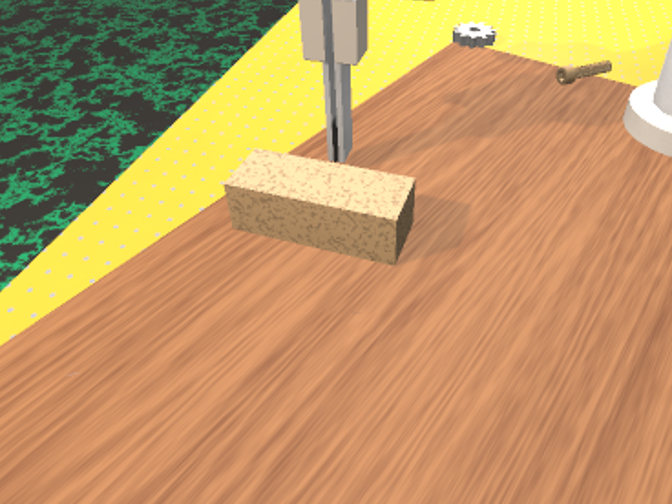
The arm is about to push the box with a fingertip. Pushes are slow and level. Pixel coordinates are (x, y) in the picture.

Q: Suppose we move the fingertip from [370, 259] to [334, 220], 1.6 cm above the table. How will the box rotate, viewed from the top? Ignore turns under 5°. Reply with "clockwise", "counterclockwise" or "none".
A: counterclockwise
